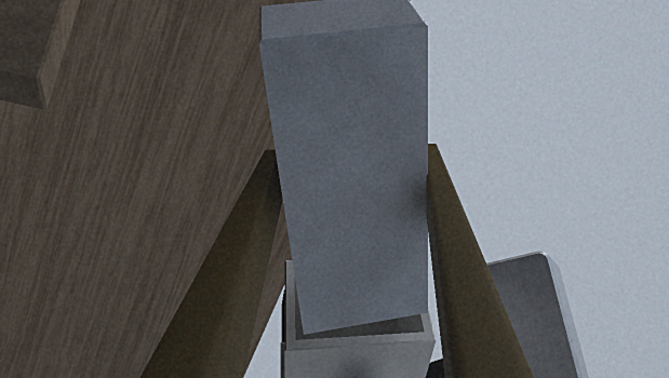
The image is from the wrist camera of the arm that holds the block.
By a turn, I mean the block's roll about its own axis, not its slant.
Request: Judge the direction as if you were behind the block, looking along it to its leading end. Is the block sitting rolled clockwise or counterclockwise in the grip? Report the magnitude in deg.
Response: 10.1° counterclockwise
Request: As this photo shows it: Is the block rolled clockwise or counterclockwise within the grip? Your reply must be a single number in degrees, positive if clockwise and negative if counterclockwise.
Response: -10.1
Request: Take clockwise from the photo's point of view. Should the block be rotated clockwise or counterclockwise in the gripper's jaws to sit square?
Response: Clockwise
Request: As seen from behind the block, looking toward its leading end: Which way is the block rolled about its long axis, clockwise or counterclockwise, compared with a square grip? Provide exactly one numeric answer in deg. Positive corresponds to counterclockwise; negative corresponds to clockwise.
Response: 10.1
